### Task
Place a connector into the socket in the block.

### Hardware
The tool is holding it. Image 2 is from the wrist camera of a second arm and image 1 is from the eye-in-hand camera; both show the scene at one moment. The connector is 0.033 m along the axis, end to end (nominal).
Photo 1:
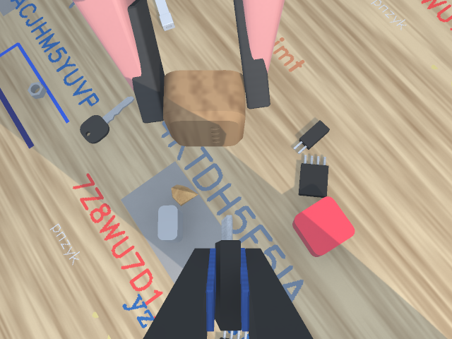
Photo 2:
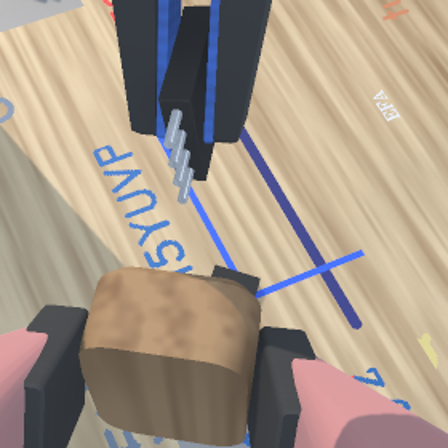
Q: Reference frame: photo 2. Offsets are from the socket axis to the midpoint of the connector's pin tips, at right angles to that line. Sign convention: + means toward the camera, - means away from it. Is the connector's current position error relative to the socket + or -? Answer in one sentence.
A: The error is +.

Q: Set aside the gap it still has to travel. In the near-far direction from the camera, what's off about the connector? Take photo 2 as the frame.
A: It's too near the camera.

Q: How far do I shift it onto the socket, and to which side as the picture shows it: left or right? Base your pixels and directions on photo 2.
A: 4.4 mm to the right

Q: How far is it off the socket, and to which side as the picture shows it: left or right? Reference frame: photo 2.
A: 4.4 mm to the left

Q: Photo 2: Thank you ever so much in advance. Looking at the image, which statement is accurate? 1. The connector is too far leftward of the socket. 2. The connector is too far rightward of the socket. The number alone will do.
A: 1
